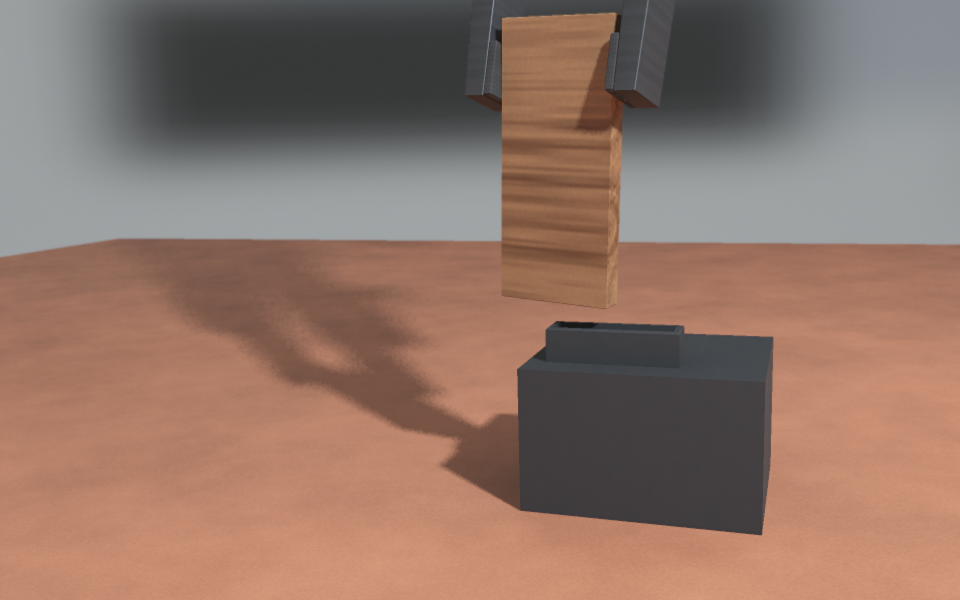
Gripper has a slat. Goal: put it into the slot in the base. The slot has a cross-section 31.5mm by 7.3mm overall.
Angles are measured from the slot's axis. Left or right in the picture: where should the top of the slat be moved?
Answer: Left

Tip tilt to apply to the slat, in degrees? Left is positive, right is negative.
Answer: -2°

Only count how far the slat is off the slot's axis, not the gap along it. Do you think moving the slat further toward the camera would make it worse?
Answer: No

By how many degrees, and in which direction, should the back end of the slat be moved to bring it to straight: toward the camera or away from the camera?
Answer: 3°, away from the camera

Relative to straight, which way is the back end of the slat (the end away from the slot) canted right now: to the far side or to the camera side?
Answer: Camera side

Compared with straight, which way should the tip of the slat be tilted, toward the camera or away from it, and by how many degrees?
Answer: Toward the camera, 3°

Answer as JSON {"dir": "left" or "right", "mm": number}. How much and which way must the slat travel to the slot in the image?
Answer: {"dir": "right", "mm": 15.0}
